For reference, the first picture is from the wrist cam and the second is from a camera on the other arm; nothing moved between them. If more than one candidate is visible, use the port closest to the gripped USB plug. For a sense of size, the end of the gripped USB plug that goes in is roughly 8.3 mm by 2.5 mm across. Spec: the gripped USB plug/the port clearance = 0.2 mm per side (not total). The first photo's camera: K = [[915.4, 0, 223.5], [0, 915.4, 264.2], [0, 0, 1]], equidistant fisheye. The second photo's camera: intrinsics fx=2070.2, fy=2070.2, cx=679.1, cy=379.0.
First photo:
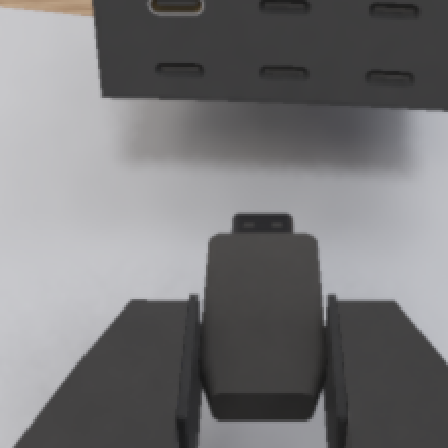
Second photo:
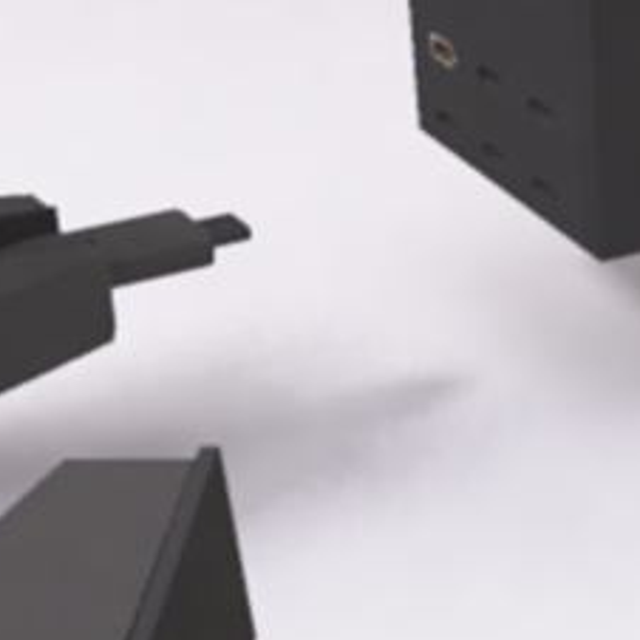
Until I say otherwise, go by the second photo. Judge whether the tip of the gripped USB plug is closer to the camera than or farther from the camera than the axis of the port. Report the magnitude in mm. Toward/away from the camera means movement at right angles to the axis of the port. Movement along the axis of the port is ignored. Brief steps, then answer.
The second photo: tip at (241, 225), port at (494, 157)
The first photo: tip at (262, 219), port at (284, 74)
Let g be the gap along the axis, d the offset away from the second photo's camera, and s the offset downward in the second photo
s ≈ 2.3 mm
In the second photo it looks 38.4 mm out along the axis: 0.93 g + 0.37 d = 38.4
In the first photo it looks 0.4 mm across the axis (right is positive): -0.87 d + 0.5 s = 0.4
Solving: g = 40.9 mm, d = 0.9 mm
Answer: Farther, 0.9 mm
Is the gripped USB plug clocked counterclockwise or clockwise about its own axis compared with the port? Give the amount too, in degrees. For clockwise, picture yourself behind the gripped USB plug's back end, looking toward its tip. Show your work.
Across its tip, its midline runs from (240, 217) to (242, 233)
Matched to the port, that would run from (240, 217) to (242, 233)
So it's rolled about 0°
Answer: 0°
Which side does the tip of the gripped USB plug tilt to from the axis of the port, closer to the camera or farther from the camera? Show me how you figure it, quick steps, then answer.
If it were straight, the gripped USB plug would be seen about 75° from end-on
It's seen about 70° from end-on
Its back end leans 75 - 70 = 5° closer to the camera, so its tip points farther from the camera
Answer: Farther
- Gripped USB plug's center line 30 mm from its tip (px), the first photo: (262, 369)
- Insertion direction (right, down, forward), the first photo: [0.13, -0.60, 0.79]
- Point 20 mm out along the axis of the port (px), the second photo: (373, 182)
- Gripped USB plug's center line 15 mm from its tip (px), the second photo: (144, 247)
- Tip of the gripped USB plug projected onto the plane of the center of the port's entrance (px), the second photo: (495, 172)
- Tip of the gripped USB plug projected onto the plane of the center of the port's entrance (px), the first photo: (284, 87)
